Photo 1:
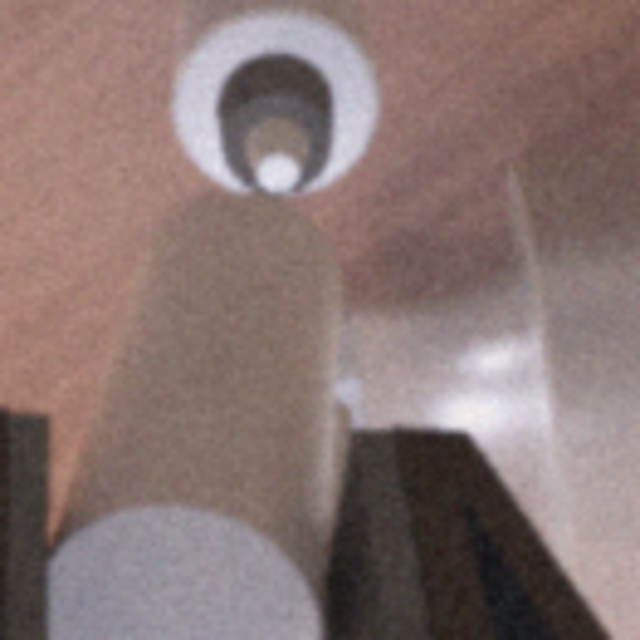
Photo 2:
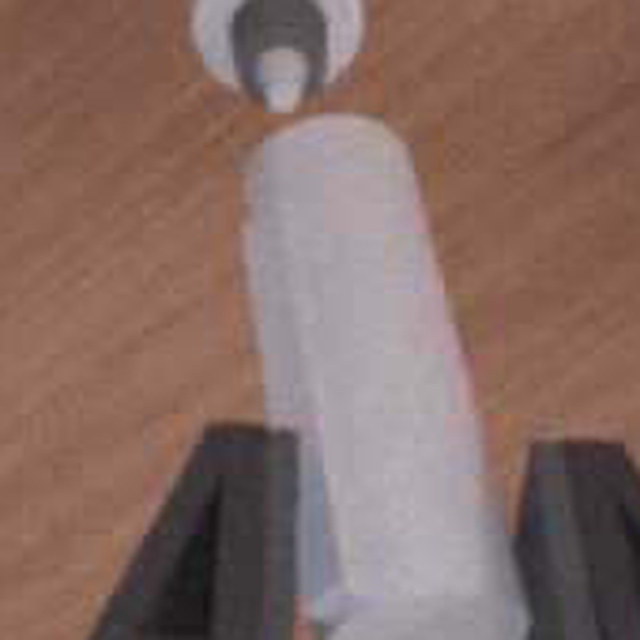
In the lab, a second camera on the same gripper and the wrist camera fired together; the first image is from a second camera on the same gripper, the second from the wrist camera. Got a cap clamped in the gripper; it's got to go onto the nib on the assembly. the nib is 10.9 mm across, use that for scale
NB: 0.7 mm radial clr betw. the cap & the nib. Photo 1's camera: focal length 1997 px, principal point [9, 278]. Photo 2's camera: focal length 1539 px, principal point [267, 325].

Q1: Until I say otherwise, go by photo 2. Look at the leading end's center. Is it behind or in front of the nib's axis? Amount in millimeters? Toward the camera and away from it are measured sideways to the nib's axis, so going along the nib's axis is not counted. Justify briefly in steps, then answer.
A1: Photo 2: leading end at [327, 177], nib at [284, 98]
Photo 1: leading end at [238, 285], nib at [278, 173]
Let g be the gap along the axis, d the offset away from photo 2's camera, and s the offset to the right in photo 2
s ≈ 3.4 mm
In photo 2 it looks 7.8 mm out along the axis: 0.55 g + 0.83 d - 0.02 s = 7.8
In photo 1 it looks 8.6 mm out along the axis: 0.44 g - 0.9 d = 8.6
Solving: g = 16.5 mm, d = -1.5 mm
Final answer: 1.5 mm in front
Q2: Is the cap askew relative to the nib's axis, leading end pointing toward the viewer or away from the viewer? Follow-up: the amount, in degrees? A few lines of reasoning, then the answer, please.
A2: If it were straight, the cap would be seen about 37° from end-on
It's seen about 44° from end-on
Its tail end leans 44 - 37 = 7° away from the viewer, so its leading end points toward the viewer
Final answer: 7° toward
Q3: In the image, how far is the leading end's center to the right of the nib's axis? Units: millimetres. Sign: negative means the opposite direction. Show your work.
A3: Leading end at [327, 177], nib at [284, 98]
Gap along the axis ≈ 16.5 mm
Pushed straight on, it lands at [315, 82]
Its miss has a component of 33.0 px to the right
Scale that way ≈ 9.63 px/mm
Offset = 33.0 / 9.63 = 3.4 mm
Final answer: 3.4
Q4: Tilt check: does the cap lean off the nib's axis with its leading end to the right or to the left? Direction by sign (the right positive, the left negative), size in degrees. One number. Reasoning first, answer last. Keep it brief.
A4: Leading end at [327, 177]
30 mm back along its center line: [379, 424]
If it were straight, that would be at [353, 397]
The difference has a component of 23.7 px to the right
At about 12.22 px/mm, that's 23.7 / 12.22 = 1.9 mm
Its tail end leans asin(1.9 / 30) = 4° that way, so its leading end points to the left
Final answer: -4
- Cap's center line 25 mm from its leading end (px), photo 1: [212, 426]
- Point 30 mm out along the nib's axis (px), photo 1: [285, 357]
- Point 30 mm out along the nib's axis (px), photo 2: [301, 284]
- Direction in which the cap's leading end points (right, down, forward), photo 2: [-0.12, -0.75, 0.65]
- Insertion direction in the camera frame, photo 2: [-0.04, -0.67, 0.74]
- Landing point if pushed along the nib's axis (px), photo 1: [238, 190]
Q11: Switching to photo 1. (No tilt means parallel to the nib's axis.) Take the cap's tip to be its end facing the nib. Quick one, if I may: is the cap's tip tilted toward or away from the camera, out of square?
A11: Away
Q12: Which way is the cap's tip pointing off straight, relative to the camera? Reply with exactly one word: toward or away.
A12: away
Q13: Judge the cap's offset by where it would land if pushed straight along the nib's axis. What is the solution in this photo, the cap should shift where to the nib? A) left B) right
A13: B
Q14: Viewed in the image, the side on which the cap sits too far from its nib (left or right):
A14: Left
